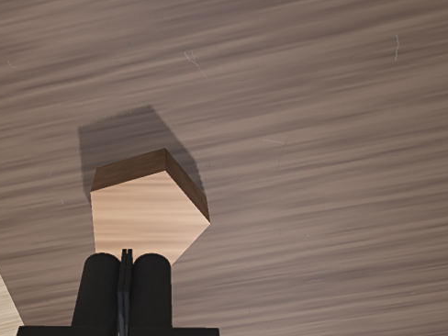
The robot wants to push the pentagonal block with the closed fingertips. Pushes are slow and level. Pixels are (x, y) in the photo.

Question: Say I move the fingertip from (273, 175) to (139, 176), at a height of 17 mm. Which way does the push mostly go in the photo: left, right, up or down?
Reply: left

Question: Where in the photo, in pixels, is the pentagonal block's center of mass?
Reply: (146, 210)

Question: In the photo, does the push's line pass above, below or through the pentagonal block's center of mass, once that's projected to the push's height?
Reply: Above it

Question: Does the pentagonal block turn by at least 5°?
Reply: Yes.
